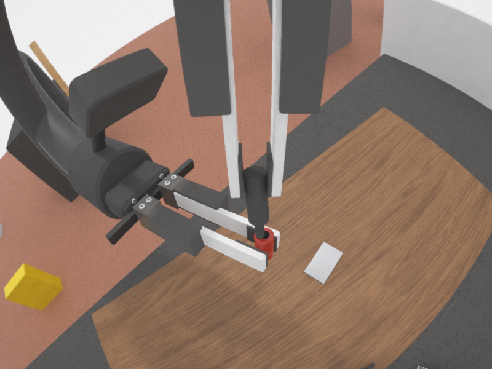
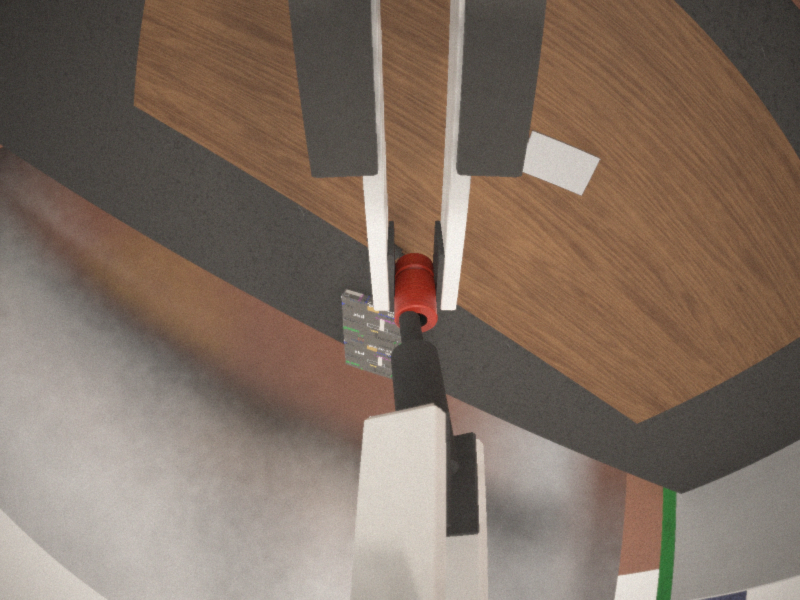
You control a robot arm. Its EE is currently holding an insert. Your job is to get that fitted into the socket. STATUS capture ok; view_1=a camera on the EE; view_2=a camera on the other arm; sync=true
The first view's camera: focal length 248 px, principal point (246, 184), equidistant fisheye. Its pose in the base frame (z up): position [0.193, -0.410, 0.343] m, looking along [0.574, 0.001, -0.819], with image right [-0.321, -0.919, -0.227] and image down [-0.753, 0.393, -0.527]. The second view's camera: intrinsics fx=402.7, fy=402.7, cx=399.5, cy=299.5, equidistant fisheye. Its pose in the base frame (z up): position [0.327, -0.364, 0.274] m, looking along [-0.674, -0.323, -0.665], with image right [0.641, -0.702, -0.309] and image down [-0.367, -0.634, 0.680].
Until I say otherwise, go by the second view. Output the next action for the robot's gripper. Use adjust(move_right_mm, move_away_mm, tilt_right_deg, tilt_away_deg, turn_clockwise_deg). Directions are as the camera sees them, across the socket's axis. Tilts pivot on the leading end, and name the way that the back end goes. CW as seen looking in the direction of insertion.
adjust(1.9, 1.7, -5, 6, 0)
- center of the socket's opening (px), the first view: (264, 234)
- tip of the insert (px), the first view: (260, 235)
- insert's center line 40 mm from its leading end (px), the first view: (255, 181)
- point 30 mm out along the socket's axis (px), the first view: (264, 200)
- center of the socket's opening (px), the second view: (415, 320)
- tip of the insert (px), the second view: (409, 318)
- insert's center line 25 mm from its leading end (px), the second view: (419, 391)
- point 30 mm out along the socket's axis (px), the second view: (418, 417)
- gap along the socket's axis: 1 mm
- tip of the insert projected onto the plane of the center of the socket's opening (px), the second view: (409, 316)
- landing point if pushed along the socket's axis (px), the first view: (260, 235)
